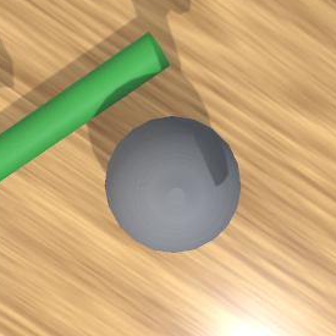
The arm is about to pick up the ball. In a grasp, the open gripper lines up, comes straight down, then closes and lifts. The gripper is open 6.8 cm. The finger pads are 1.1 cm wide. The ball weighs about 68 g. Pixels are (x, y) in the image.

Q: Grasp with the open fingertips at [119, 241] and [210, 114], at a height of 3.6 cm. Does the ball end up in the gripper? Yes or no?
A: Yes
